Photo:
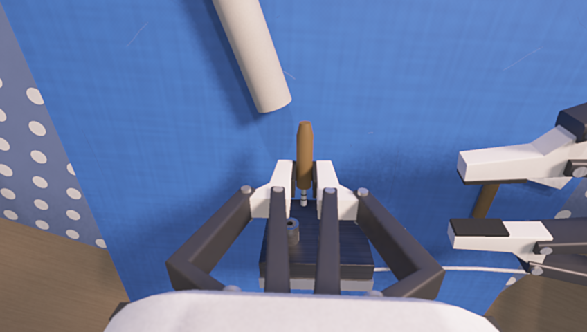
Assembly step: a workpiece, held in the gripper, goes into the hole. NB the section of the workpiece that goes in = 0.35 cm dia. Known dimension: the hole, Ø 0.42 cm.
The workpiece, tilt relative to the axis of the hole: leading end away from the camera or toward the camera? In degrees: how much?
toward, 3°
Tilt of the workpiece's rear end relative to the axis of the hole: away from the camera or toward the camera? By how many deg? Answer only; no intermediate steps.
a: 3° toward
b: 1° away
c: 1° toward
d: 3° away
d
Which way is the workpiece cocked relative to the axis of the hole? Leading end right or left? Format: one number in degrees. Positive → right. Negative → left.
-1
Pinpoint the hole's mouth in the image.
(289, 223)
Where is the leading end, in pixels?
(303, 204)
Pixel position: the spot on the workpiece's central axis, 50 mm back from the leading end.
(305, 128)
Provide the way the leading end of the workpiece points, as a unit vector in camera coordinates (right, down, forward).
[0.00, 0.89, 0.46]
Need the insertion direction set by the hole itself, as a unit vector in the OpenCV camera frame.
[0.02, 0.86, 0.51]
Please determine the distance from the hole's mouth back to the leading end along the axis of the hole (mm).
17.0 mm
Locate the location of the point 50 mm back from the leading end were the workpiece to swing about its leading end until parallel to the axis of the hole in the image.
(303, 130)
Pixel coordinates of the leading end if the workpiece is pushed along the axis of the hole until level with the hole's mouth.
(303, 225)
